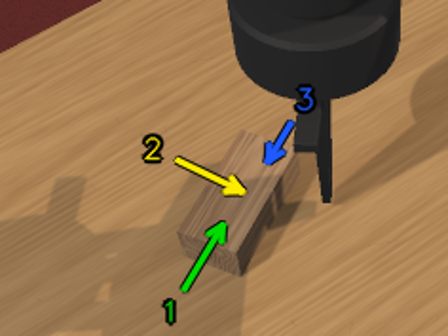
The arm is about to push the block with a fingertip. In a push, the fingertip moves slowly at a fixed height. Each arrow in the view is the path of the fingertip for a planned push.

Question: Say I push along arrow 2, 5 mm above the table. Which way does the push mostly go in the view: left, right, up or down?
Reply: right

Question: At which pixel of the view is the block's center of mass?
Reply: [241, 201]

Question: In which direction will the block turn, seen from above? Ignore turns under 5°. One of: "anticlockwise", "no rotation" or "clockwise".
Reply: clockwise
